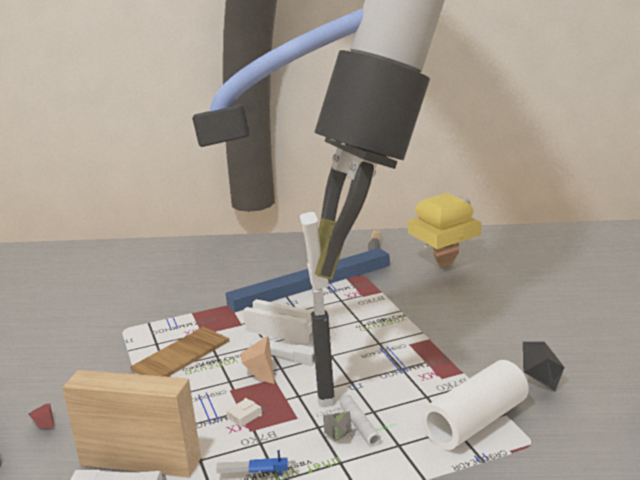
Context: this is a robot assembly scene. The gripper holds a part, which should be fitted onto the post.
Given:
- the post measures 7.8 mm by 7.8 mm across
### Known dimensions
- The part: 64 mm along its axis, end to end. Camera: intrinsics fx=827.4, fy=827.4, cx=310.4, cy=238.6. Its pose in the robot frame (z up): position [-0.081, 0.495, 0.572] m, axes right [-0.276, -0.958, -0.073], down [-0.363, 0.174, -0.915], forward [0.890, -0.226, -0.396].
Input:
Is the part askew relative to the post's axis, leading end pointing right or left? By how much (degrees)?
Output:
Right, 4 deg
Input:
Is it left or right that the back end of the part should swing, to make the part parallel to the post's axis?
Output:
Right
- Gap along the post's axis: 2.0 mm
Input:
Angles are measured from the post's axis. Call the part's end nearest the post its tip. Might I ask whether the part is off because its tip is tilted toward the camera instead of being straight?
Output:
No
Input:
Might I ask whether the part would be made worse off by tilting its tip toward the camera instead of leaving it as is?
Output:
No
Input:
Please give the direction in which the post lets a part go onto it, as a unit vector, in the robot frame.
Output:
[0.00, 0.00, -1.00]
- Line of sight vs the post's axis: 63 deg
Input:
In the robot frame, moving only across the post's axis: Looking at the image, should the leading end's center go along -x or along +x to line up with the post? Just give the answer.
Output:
-x
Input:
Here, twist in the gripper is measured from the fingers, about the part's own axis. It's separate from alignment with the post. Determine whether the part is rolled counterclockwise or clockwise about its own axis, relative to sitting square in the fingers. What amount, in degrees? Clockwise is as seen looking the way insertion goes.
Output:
Can't tell exactly from this view: probably between 13 deg clockwise and 18 deg counterclockwise. A closer look or another angle would help.
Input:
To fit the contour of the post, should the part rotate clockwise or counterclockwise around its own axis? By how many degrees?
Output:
Can't tell exactly from this view: probably between 23 deg clockwise and 8 deg counterclockwise. I'd look again from closer, or from another side.
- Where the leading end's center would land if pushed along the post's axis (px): (319, 286)
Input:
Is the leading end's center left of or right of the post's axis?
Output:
Right
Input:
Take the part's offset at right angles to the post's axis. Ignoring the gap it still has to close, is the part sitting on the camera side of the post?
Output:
No
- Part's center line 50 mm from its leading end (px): (311, 233)
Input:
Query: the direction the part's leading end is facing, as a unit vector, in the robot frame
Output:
[0.22, -0.13, -0.97]
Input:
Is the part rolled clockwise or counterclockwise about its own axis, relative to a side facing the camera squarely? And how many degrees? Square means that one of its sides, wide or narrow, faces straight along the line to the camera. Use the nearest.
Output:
Can't tell exactly from this view: somewhere between 14 deg clockwise and 16 deg counterclockwise. A closer look or another angle would help.
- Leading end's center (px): (319, 283)
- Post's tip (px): (317, 288)
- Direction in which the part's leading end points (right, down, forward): [0.13, 0.78, 0.61]
